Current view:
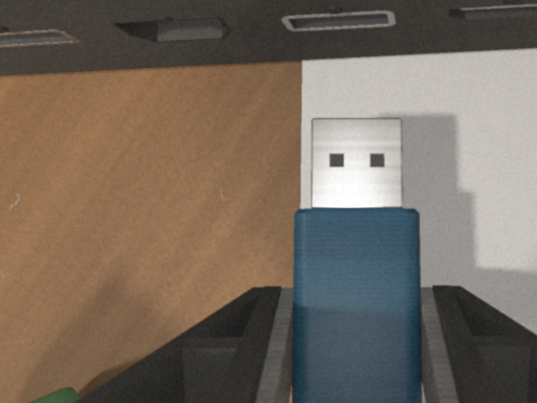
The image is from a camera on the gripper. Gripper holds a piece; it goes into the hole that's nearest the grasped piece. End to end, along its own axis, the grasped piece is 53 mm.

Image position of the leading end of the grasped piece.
(356, 120)

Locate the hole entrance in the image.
(339, 21)

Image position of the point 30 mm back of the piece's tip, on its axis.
(357, 349)

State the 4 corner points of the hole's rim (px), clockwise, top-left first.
(287, 18), (387, 12), (389, 24), (294, 29)

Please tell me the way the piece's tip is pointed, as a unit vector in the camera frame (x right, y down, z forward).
[0.00, -0.99, 0.15]

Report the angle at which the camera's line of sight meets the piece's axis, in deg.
80 deg

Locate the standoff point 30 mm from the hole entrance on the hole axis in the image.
(346, 259)

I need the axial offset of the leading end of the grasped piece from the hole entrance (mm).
11.8 mm

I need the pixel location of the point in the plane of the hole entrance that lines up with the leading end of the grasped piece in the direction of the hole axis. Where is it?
(354, 35)

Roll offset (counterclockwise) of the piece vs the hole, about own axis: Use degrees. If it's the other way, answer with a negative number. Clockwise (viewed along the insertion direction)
-6

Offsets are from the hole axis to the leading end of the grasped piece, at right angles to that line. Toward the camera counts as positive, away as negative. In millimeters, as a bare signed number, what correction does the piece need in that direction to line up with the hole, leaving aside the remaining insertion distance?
6.8
